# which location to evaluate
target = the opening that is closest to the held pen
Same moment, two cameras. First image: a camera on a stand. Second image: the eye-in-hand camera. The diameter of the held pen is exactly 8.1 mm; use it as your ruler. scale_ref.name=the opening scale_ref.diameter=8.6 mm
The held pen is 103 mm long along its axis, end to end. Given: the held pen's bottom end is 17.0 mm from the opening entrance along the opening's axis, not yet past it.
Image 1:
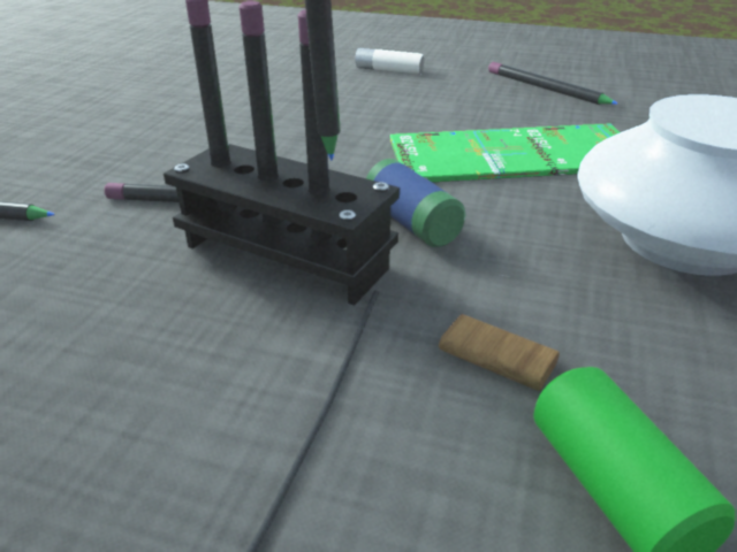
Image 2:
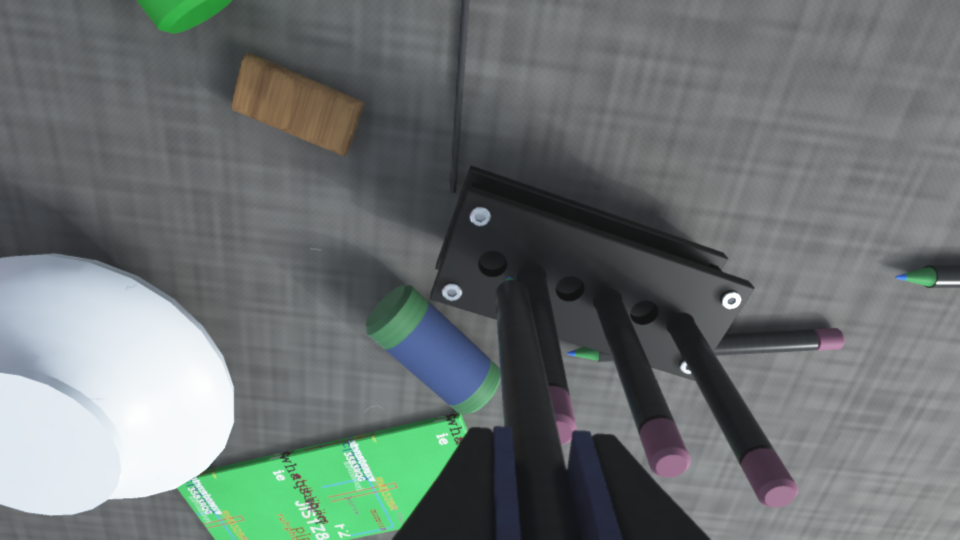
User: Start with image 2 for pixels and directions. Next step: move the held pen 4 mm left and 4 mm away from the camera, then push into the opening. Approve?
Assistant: No. Swing the held pen's back end 7° away from the camera, pivoting on its leading end. Then make that move, and guide it straight in.
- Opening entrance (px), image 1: [346, 197]
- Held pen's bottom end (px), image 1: [331, 160]
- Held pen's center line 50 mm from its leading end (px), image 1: [319, 20]
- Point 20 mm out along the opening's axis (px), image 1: [344, 148]
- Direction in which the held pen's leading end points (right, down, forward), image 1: [0.04, 0.74, 0.67]
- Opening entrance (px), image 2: [492, 264]
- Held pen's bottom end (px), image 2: [509, 278]
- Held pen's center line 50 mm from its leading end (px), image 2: [523, 376]
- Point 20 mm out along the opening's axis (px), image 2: [493, 297]
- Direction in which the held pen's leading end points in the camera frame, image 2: [0.00, -0.34, 0.94]
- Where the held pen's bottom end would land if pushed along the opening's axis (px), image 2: [507, 251]
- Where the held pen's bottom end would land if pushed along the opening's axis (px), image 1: [333, 201]
